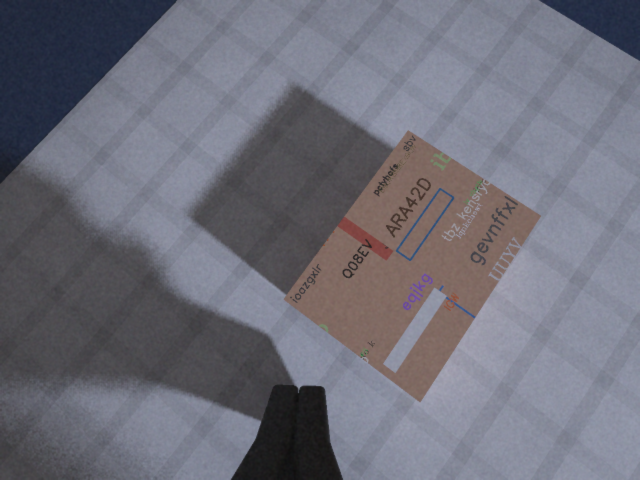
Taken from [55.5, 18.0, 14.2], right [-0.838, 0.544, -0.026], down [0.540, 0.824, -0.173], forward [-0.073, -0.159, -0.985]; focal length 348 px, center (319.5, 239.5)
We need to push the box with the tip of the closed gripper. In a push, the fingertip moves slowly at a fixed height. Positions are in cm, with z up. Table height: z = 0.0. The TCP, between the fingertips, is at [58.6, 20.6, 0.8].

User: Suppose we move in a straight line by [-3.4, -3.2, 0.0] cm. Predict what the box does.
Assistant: It slides, and turns clockwise by about 20° (seen from above).

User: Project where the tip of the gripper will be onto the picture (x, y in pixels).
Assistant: [331, 284]

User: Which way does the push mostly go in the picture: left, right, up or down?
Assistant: up

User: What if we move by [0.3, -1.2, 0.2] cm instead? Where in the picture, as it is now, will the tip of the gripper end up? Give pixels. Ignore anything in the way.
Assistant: [274, 387]

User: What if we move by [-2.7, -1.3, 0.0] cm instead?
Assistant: [341, 337]

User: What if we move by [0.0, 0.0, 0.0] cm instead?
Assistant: [299, 411]

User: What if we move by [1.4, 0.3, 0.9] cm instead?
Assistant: [266, 453]

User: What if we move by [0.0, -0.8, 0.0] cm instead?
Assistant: [287, 391]
